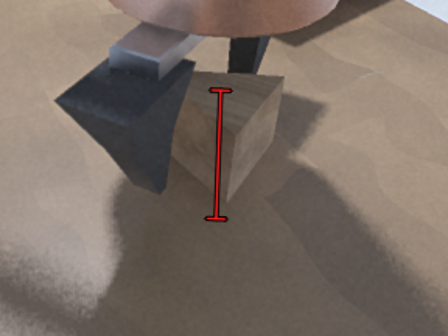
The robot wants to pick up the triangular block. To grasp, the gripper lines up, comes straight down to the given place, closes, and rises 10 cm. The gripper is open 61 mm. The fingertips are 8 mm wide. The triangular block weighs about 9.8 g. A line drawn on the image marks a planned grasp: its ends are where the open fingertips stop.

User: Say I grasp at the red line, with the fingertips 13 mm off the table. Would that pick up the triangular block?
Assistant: Yes.
